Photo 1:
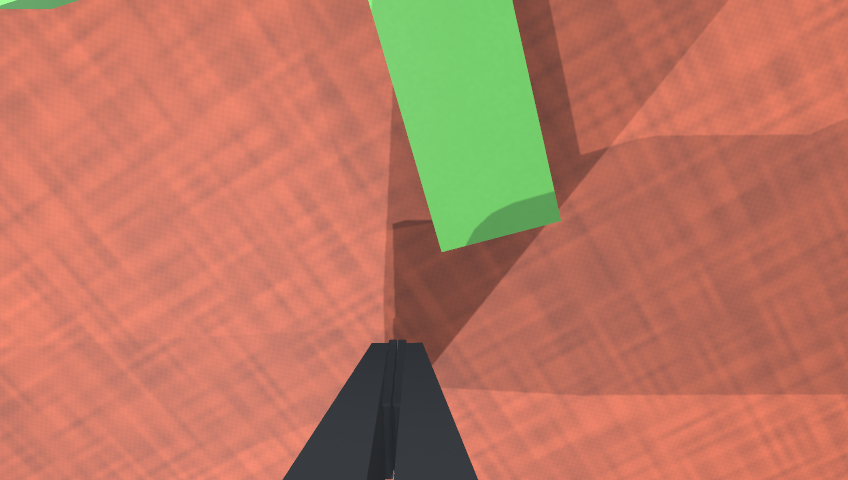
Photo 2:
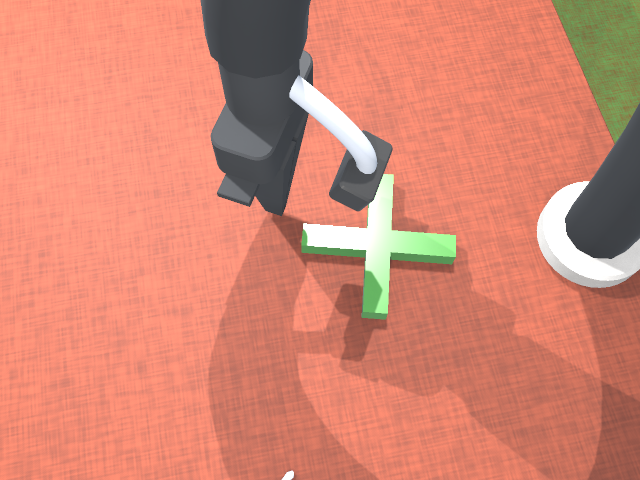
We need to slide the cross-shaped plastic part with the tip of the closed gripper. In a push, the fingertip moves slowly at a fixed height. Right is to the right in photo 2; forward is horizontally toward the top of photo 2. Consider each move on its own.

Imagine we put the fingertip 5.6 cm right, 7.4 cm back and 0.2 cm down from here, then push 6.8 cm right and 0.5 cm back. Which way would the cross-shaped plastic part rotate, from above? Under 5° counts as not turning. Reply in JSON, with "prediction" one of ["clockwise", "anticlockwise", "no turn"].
{"prediction": "anticlockwise"}

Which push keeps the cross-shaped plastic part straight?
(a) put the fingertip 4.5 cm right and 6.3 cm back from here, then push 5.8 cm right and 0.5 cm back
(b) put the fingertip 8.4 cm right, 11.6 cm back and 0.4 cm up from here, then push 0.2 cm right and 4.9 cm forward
(b)

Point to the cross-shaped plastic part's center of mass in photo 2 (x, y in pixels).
[378, 244]

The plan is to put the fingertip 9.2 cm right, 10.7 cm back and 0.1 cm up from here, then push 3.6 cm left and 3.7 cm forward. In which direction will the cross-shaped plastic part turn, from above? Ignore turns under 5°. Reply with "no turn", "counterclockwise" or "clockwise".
clockwise

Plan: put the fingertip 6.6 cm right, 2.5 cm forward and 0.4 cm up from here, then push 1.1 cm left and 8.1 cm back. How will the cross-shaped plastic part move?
It slides, and turns counterclockwise by about 35° (seen from above).

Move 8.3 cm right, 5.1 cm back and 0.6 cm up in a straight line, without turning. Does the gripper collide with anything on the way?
Yes
